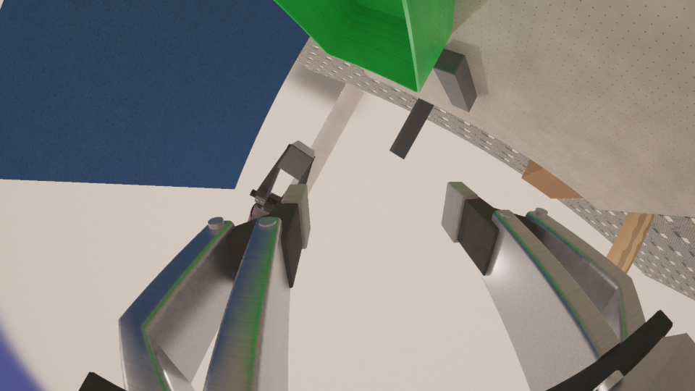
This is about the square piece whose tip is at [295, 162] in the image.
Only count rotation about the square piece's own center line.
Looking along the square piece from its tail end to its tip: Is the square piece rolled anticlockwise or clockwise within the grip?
Anticlockwise
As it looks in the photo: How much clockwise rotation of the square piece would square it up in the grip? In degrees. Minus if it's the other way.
-7
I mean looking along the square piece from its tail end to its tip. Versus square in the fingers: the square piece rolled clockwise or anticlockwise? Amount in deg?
Anticlockwise, 7°
